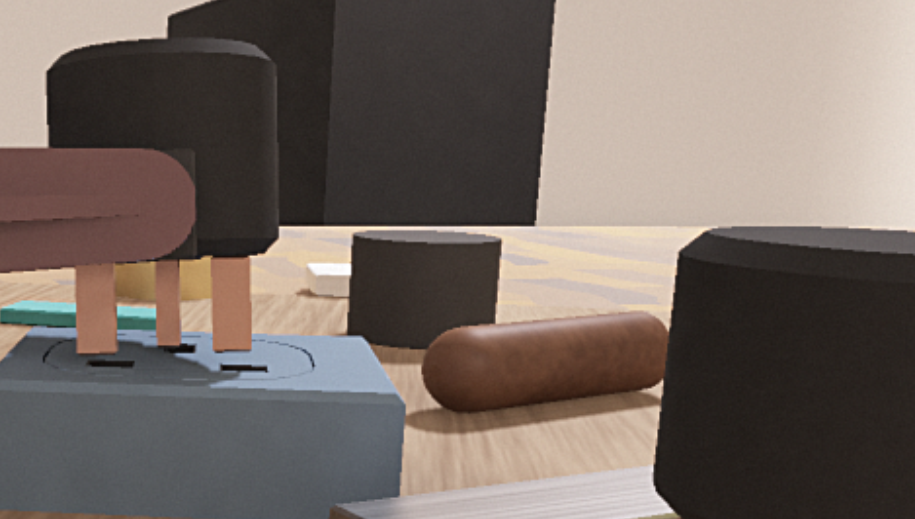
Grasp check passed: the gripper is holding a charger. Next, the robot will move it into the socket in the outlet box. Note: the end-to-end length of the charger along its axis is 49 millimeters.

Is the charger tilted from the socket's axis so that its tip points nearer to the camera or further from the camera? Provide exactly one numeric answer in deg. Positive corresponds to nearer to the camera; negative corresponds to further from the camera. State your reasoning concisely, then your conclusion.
If it were straight, the charger would be seen about 80° from end-on
It's seen about 86° from end-on
Its rear end leans 86 - 80 = 6° further from the camera, so its tip points nearer to the camera
=> 6
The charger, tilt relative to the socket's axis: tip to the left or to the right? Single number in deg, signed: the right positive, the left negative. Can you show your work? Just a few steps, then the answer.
Tip at (167, 349)
30 mm back along its center line: (163, 171)
If it were straight, that would be at (172, 171)
The difference has a component of 9.3 px to the left
At about 5.99 px/mm, that's 9.3 / 5.99 = 1.6 mm
Its rear end leans asin(1.6 / 30) = 3° that way, so its tip points to the right
=> 3
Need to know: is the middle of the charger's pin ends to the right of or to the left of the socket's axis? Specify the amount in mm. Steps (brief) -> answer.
Tip at (167, 349), socket at (178, 355)
Gap along the axis ≈ 1.4 mm
Pushed straight in, it lands at (167, 357)
Its miss has a component of 11.5 px to the left
Scale that way ≈ 5.83 px/mm
Offset = 11.5 / 5.83 = 2.0 mm
=> 2.0 mm left
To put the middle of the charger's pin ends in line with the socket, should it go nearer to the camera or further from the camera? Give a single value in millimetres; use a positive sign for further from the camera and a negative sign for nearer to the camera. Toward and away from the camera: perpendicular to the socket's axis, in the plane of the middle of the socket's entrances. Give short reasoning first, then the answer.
Tip at (167, 349), socket at (178, 355)
Gap along the axis ≈ 1.4 mm
Pushed straight in, it lands at (167, 357)
Its miss has a component of 2.2 px nearer to the camera
Scale that way ≈ 1.05 px/mm
Offset = 2.2 / 1.05 = 2.1 mm
=> 2.1
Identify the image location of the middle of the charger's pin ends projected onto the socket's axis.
(178, 347)
